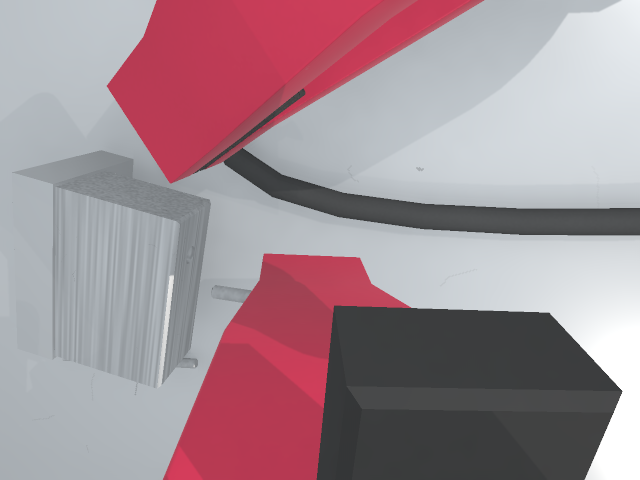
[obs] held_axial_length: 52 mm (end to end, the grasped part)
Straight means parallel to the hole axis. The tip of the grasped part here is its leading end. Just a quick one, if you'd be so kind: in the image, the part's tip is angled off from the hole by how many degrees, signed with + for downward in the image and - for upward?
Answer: +8°

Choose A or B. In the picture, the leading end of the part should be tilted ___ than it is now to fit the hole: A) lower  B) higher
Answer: B

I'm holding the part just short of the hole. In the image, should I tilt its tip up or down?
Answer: Up

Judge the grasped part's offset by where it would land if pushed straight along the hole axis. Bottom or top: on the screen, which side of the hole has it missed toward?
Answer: bottom

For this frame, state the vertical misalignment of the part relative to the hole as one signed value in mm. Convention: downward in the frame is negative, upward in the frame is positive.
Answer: -7.2 mm

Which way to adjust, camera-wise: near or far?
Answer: Far.

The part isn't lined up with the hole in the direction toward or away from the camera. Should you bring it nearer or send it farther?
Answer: Farther

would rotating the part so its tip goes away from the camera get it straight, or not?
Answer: no

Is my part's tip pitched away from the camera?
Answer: Yes.

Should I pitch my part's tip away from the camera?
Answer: No.
